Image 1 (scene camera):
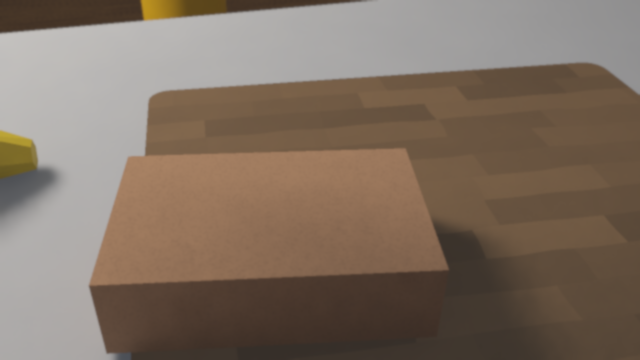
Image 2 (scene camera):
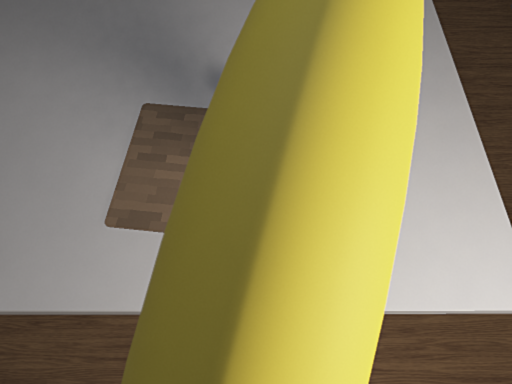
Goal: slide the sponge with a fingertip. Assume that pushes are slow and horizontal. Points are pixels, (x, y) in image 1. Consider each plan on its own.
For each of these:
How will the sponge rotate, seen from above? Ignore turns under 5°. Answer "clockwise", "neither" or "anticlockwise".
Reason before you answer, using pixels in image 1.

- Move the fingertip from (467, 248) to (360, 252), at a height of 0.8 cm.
Center of mass: (271, 240)
Looking along the push, its line passes 0.1 cm left of the center of mass.
That leaves almost no lever to turn it.
Answer: neither

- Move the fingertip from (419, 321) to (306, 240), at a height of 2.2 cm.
Center of mass: (271, 240)
Looking along the push, its line passes 0.2 cm right of the center of mass.
The fingertip meets that side 38° from head-on, so it slides along it, and the force ends up right of the center of mass.
That turns it counterclockwise.
Answer: anticlockwise

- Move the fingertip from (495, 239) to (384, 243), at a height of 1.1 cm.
Center of mass: (271, 240)
The line of the push goes through the center of mass.
That leaves almost no lever to turn it.
Answer: neither
